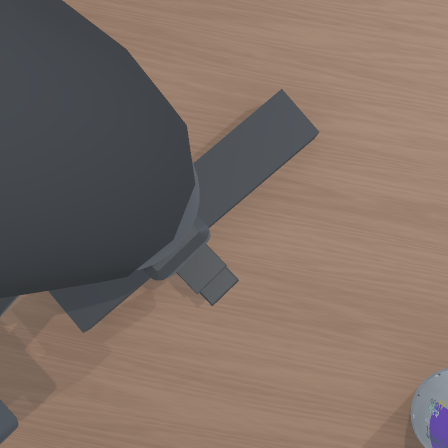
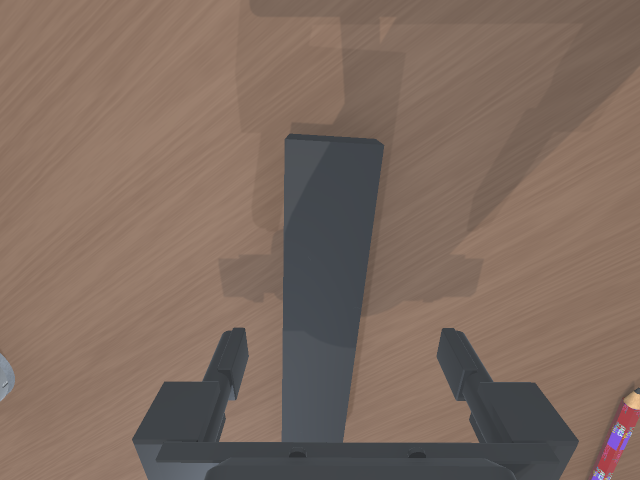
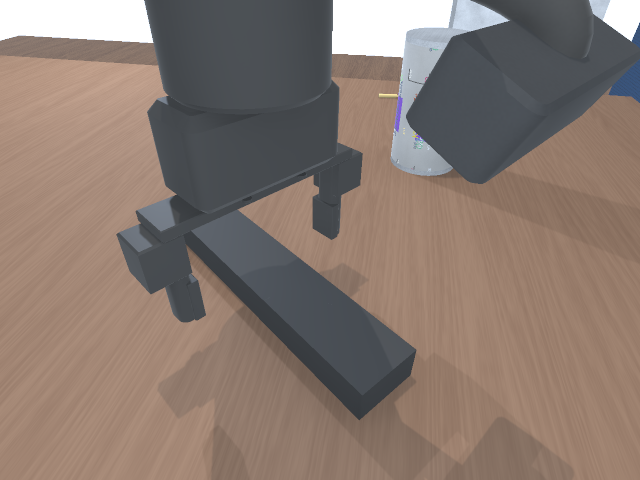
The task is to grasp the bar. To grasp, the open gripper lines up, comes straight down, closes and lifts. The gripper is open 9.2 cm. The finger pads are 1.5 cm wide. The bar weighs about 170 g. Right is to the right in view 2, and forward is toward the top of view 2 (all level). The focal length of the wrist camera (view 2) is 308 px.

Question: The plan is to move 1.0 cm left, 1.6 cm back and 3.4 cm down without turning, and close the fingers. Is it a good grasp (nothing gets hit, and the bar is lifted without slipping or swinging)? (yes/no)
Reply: yes

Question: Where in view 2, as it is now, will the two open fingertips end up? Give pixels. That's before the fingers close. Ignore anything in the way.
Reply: (246, 322) and (398, 322)

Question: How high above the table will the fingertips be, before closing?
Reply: 0.3 cm
